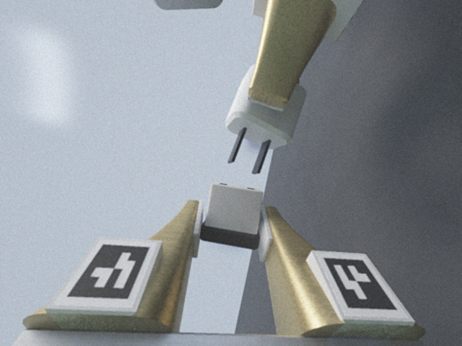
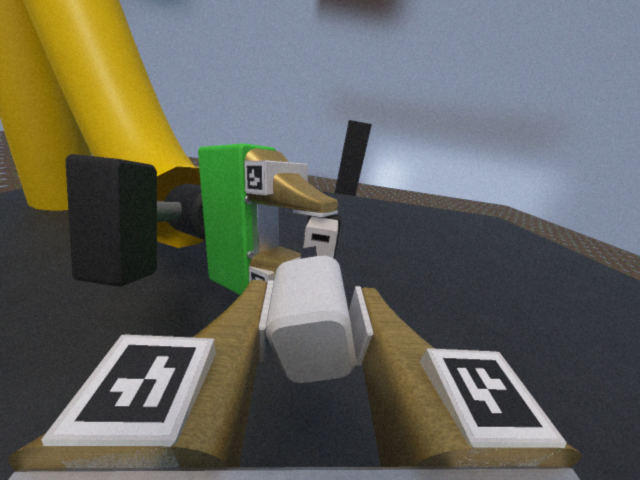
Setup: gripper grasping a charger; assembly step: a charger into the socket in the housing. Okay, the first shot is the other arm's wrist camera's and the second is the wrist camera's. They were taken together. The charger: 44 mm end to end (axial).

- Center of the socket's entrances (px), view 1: (237, 186)
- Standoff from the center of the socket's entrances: 8.4 mm
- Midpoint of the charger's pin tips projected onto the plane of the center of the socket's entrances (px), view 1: (240, 187)
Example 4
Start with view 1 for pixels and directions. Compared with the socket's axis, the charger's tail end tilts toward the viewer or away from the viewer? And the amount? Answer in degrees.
Away, 10°
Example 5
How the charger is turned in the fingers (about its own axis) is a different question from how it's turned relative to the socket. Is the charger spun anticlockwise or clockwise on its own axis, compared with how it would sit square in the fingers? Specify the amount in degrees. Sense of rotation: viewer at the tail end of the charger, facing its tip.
Anticlockwise, 17°
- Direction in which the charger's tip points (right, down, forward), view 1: [-0.35, 0.92, -0.17]
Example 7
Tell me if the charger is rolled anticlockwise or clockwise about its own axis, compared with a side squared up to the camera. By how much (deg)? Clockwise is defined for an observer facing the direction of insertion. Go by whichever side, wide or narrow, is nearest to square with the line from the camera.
Anticlockwise, 18°
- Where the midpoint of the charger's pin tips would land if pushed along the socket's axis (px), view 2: (313, 252)
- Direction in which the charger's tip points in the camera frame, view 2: [-0.04, -0.51, 0.86]
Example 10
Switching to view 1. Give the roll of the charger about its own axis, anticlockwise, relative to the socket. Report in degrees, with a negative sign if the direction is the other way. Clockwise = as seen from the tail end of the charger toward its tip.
17
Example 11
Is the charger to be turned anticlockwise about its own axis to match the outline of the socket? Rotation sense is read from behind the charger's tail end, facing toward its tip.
No
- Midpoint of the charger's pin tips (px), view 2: (311, 260)
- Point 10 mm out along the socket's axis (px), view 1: (240, 164)
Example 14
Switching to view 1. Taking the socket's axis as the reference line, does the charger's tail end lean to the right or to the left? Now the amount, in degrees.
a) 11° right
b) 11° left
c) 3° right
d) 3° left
a
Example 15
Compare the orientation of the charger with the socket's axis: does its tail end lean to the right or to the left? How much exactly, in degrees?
Right, 11°
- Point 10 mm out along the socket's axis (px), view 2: (316, 259)
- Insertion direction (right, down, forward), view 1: [-0.16, 0.99, -0.03]
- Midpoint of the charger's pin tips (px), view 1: (243, 168)
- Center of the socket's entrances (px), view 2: (318, 250)
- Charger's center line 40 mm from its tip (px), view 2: (313, 343)
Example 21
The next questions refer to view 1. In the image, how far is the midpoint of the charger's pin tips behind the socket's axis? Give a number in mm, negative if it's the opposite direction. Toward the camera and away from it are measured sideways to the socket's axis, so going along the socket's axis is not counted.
-2.1
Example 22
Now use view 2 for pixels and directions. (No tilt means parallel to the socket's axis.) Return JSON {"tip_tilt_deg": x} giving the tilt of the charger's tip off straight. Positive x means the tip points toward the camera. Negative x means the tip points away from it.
{"tip_tilt_deg": 10}
